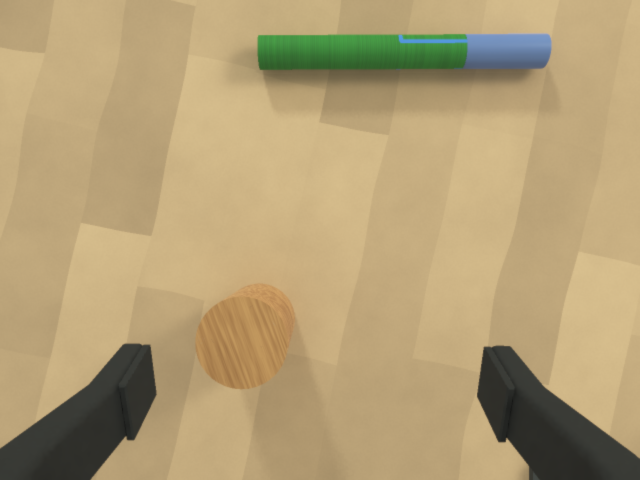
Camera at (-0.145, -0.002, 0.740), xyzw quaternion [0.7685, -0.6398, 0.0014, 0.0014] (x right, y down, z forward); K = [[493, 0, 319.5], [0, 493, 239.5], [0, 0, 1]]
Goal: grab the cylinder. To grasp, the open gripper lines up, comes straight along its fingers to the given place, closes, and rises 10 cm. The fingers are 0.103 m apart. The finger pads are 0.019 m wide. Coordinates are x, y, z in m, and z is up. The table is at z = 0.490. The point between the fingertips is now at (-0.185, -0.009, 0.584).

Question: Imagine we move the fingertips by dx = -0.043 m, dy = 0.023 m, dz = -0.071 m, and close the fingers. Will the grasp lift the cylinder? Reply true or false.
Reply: false

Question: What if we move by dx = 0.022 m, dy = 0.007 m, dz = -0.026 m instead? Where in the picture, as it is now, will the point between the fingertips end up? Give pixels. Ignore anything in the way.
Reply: (308, 289)

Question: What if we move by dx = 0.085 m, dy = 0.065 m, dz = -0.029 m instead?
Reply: (188, 96)

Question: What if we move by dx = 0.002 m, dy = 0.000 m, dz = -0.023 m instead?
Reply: (318, 347)
